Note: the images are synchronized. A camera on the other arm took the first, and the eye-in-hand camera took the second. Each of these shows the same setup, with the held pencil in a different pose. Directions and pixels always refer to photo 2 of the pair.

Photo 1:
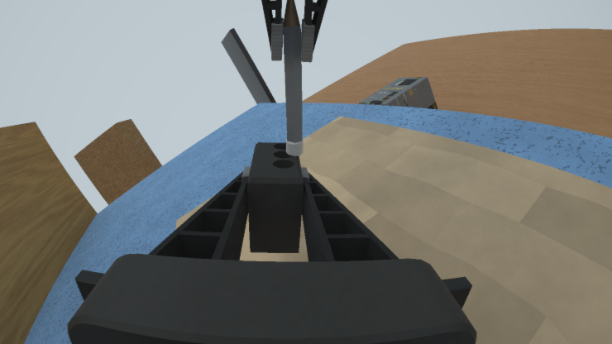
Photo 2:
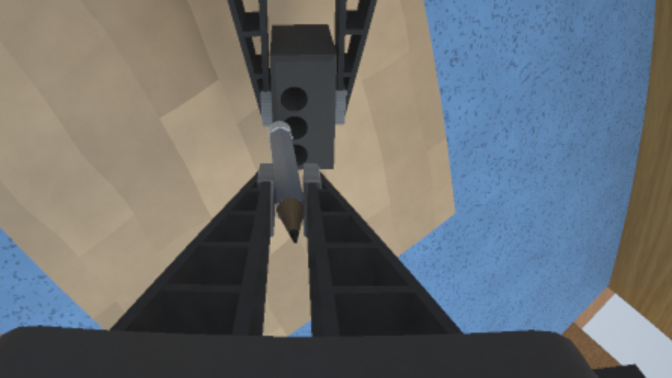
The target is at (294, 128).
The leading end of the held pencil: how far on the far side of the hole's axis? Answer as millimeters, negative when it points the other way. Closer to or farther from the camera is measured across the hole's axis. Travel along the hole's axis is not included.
1.1
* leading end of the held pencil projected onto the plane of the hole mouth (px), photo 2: (279, 130)

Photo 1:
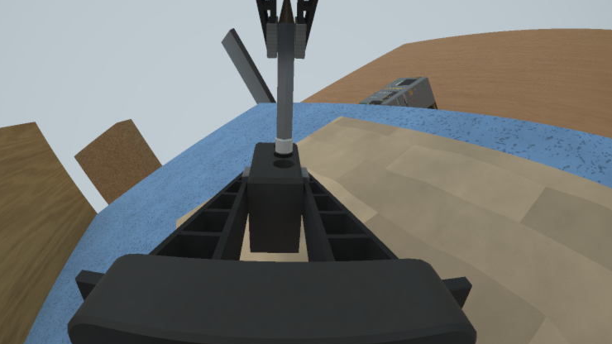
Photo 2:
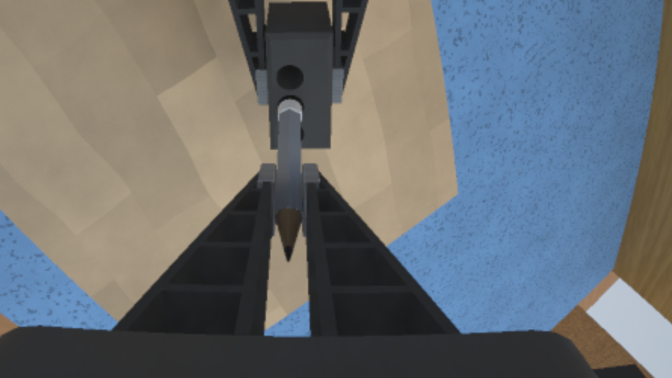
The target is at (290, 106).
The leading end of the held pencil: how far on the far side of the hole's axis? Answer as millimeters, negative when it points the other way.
0.0
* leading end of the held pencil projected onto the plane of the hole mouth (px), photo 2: (289, 106)
